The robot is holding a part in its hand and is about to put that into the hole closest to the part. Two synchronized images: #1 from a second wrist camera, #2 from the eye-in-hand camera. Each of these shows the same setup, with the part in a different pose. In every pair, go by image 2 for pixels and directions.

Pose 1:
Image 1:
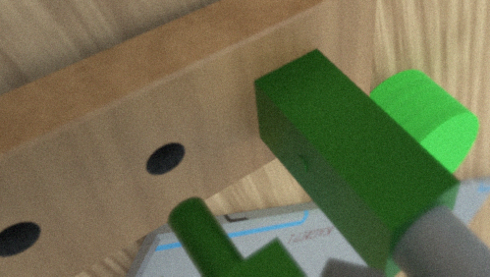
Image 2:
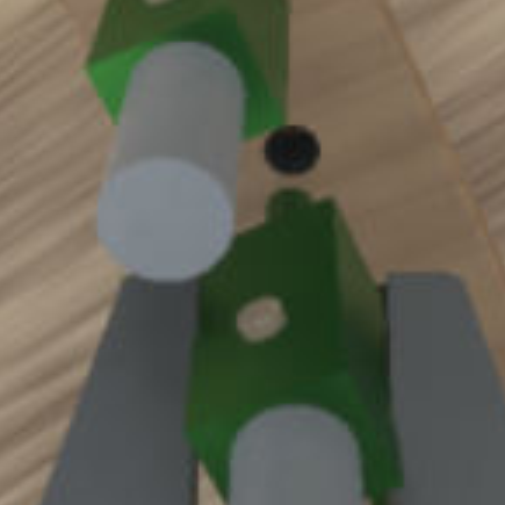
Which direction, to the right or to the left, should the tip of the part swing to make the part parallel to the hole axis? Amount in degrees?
Right, 1 deg
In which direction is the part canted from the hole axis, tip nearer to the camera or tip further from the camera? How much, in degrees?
Further, 1 deg
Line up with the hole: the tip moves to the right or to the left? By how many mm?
0.0 mm
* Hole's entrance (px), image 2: (291, 150)
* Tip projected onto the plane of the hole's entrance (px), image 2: (291, 167)
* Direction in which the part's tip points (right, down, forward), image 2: [0.01, -0.44, 0.90]

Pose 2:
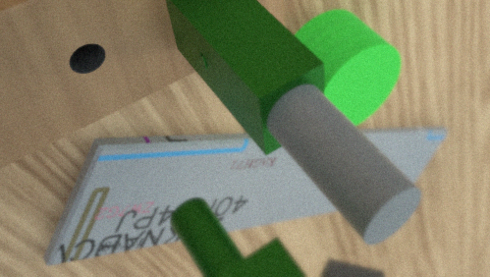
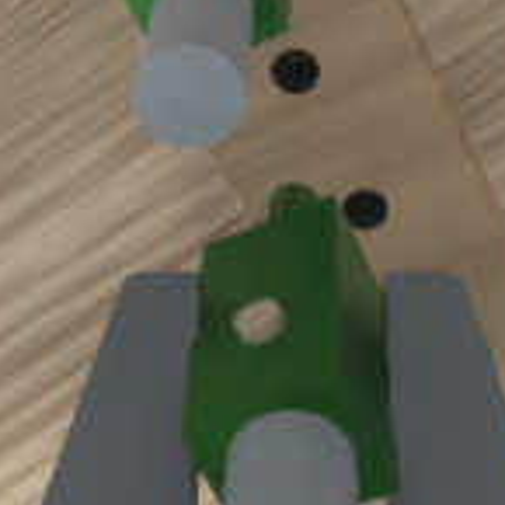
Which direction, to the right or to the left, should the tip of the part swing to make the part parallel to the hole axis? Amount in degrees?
0 deg
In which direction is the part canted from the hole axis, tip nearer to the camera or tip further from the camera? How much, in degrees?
0 deg
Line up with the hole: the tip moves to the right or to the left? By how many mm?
Left, 0.1 mm
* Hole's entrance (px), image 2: (295, 71)
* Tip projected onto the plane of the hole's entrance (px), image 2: (296, 71)
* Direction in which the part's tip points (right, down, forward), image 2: [0.02, -0.46, 0.89]
